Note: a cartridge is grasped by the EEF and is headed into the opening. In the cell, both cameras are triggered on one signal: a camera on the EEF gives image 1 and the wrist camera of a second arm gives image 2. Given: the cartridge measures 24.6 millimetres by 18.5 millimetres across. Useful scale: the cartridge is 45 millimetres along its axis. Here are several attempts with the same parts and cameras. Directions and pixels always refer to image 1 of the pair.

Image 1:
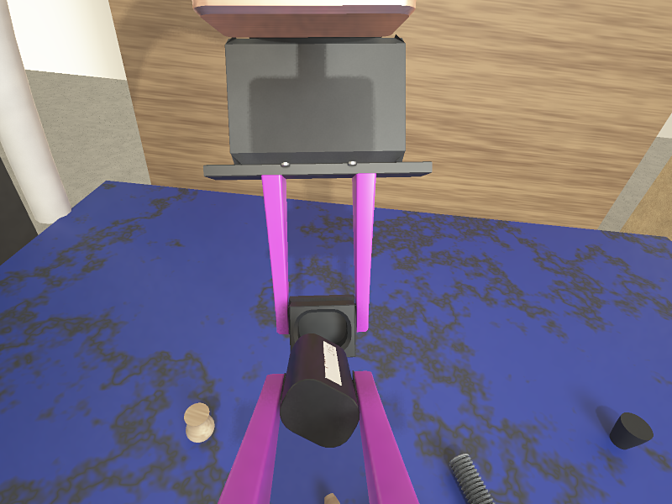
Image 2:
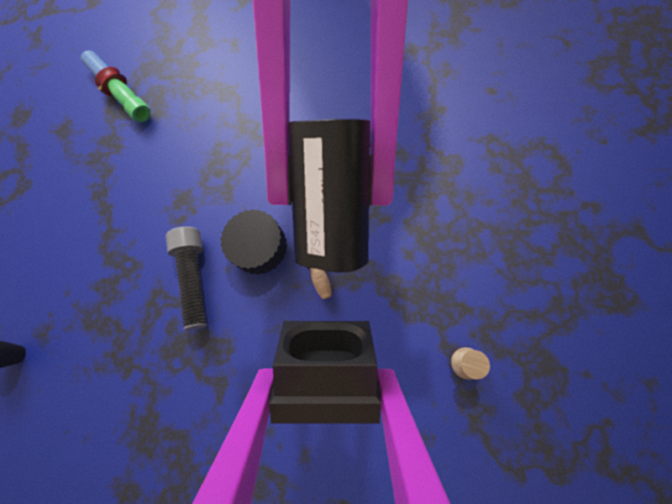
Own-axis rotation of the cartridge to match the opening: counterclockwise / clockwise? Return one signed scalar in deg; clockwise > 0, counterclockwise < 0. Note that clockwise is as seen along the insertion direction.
-31

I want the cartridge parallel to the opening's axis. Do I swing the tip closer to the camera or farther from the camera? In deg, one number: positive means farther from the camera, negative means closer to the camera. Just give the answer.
2

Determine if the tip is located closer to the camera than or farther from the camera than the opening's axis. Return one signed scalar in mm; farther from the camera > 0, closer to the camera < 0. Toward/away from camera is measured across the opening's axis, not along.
3.8

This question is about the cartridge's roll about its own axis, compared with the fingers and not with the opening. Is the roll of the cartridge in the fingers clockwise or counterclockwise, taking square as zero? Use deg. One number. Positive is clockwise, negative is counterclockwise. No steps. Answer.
31

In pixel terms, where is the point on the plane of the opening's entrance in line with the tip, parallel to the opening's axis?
(318,339)

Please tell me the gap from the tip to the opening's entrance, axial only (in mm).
28.6 mm

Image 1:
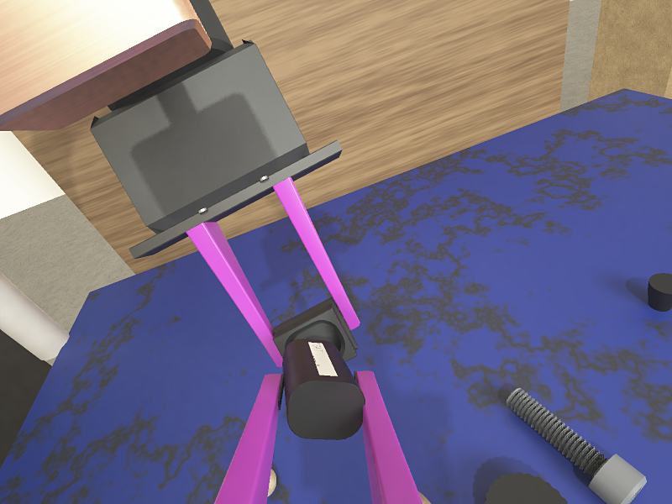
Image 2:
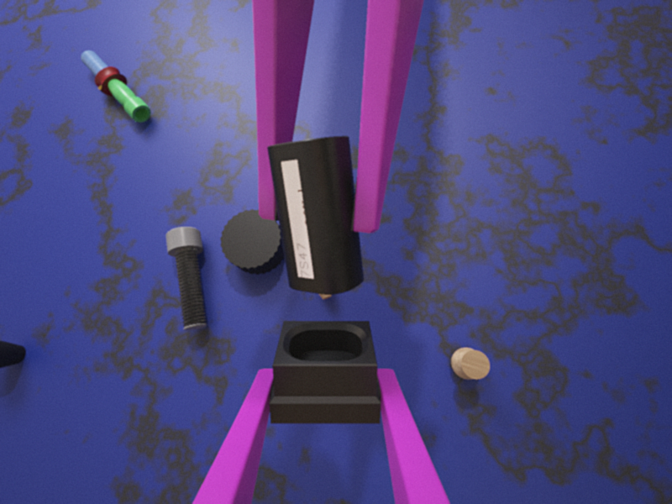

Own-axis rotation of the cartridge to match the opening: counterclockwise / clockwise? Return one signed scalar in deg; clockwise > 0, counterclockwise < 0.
-35

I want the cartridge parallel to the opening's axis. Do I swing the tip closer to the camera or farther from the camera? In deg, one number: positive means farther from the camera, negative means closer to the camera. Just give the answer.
0

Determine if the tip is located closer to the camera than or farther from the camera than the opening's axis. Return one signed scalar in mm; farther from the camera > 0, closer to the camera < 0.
-1.6

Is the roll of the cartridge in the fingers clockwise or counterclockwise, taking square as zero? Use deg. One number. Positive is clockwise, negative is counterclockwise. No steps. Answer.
9

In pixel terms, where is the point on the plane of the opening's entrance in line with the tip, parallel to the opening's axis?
(312,344)

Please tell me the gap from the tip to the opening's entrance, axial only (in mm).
23.3 mm

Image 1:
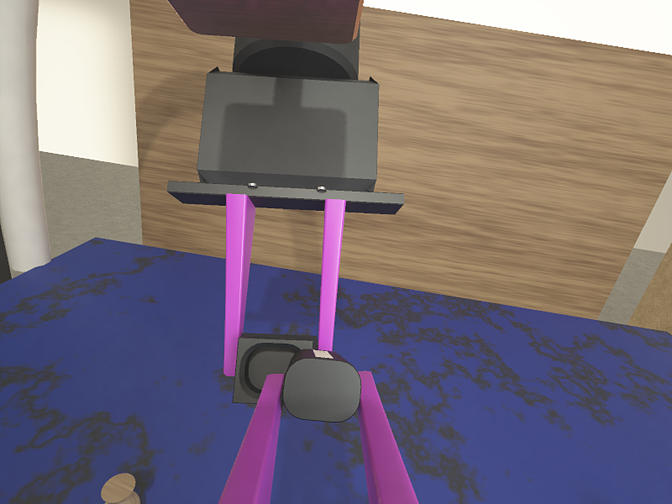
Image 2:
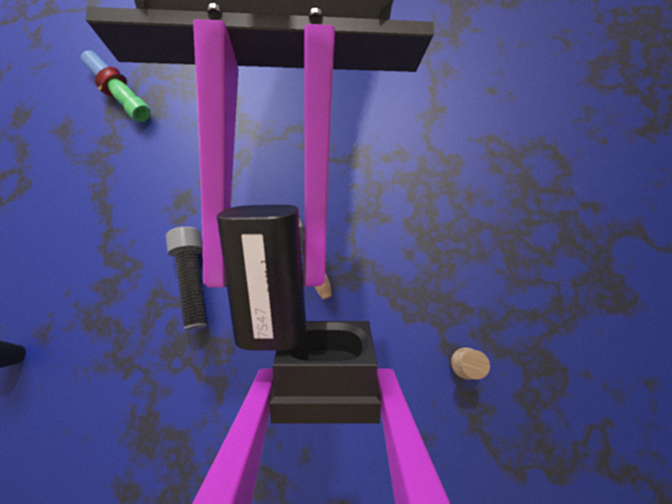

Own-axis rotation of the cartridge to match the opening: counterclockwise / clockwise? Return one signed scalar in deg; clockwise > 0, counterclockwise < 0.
-4

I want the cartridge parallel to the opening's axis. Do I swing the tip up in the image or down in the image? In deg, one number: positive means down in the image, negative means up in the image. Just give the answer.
0

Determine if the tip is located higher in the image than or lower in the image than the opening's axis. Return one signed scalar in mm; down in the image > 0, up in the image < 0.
0.2

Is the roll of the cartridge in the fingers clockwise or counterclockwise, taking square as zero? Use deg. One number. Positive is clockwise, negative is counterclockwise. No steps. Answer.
7

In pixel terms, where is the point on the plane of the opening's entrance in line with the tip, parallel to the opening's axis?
(317,371)

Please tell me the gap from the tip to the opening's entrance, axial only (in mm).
2.3 mm

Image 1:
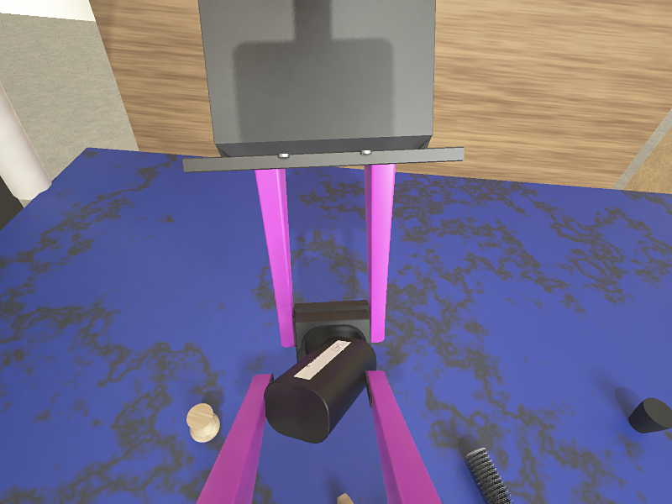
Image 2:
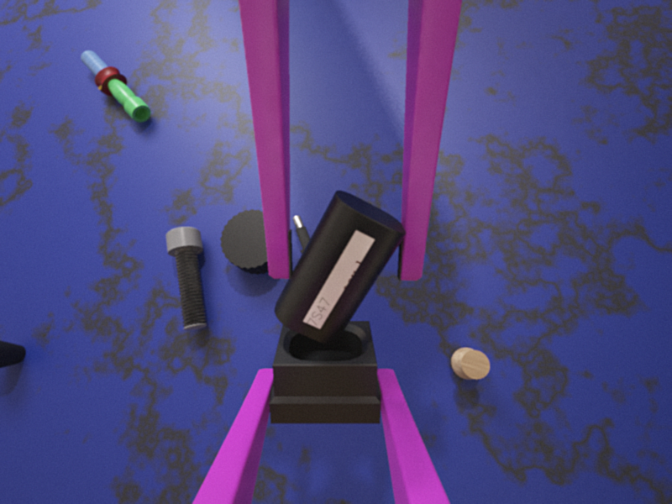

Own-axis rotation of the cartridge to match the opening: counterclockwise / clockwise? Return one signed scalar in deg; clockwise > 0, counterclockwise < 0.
0

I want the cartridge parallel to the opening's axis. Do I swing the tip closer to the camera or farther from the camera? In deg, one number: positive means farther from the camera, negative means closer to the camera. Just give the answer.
-6

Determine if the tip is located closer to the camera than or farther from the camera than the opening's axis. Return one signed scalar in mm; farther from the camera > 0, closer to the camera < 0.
0.9

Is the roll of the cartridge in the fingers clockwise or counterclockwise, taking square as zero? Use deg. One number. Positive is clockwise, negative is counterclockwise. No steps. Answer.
-1

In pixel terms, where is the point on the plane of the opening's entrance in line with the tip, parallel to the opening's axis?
(348,349)

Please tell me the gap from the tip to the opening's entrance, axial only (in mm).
7.8 mm

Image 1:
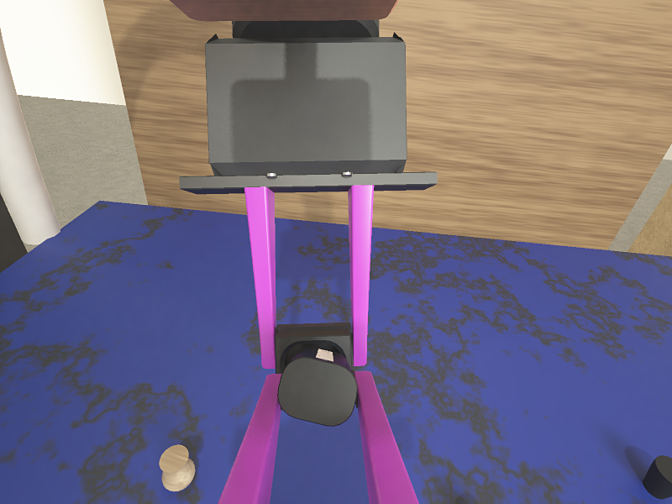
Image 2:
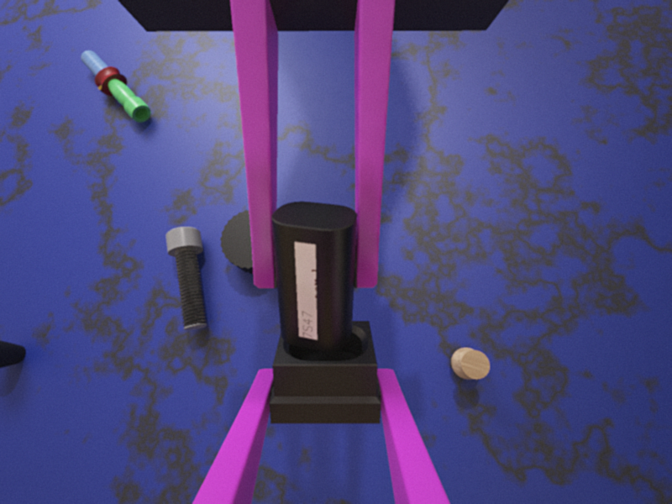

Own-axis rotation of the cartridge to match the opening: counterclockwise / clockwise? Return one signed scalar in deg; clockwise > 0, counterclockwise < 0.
-15

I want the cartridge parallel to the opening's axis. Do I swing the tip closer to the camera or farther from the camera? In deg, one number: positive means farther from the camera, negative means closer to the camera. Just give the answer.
-10

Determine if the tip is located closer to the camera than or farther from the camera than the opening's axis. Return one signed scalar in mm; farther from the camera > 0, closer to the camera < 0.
0.4

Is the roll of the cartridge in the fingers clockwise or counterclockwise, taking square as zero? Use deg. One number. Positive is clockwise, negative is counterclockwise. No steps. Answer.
15

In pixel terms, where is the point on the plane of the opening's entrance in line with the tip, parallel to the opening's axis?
(320,368)

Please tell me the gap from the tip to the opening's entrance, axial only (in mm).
3.4 mm

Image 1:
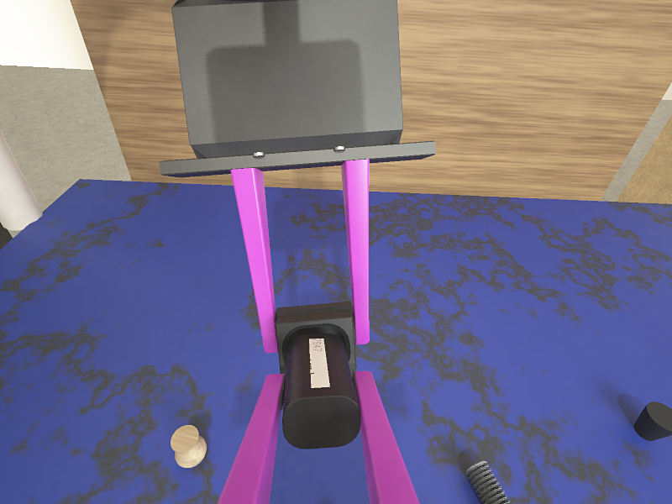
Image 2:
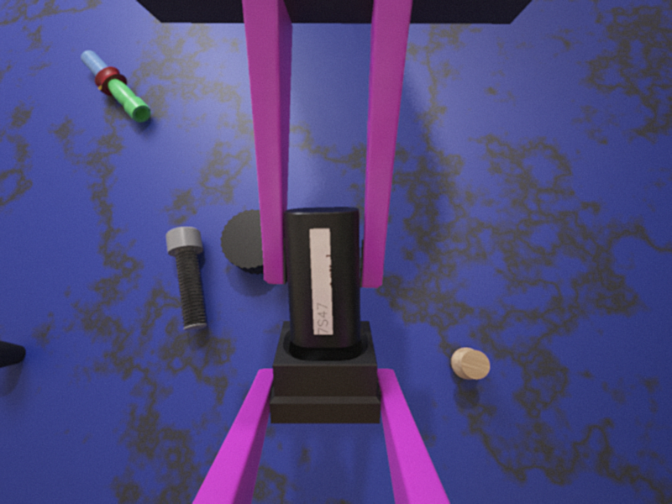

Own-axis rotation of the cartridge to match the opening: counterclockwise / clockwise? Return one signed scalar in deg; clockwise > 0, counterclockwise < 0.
-3

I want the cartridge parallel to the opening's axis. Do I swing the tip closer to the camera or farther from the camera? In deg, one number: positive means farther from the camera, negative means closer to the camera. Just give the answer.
7

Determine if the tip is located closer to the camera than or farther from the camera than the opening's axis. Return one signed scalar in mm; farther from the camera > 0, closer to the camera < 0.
0.6

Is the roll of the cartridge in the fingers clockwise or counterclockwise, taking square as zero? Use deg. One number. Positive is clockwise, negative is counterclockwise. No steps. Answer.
0

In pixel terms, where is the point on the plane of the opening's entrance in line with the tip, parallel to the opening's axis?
(316,352)

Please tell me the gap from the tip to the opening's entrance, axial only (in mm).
1.4 mm
